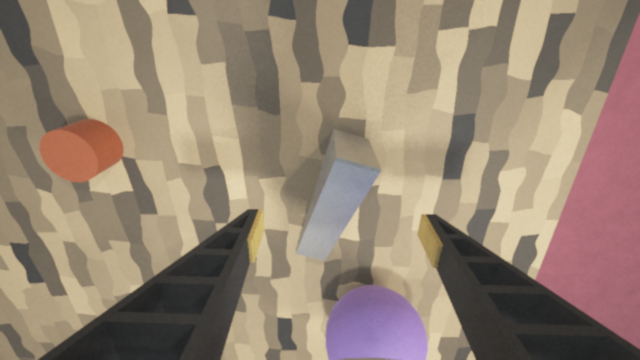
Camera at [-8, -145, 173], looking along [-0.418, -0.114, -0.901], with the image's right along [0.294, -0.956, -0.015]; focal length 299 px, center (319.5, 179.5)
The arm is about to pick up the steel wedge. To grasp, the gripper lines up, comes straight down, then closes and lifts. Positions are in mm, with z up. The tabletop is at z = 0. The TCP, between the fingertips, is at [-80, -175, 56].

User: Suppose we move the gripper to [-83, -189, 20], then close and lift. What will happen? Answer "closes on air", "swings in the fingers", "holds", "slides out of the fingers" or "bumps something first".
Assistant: holds

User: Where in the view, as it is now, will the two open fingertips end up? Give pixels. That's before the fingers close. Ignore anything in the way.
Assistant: [297, 196] and [421, 199]

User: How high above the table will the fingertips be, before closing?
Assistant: 20 mm

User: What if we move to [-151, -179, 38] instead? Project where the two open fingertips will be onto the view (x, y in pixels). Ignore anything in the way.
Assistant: [250, 296] and [366, 300]

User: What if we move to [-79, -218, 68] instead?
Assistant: [352, 257] and [515, 262]

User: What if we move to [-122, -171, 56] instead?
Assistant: [238, 283] and [376, 287]

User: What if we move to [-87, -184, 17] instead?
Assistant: [287, 197] and [408, 201]

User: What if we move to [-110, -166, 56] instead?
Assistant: [232, 263] and [375, 267]

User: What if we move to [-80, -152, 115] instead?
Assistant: [140, 316] and [400, 324]

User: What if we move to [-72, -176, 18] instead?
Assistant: [279, 171] and [406, 175]

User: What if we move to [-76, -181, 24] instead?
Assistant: [286, 186] and [415, 190]
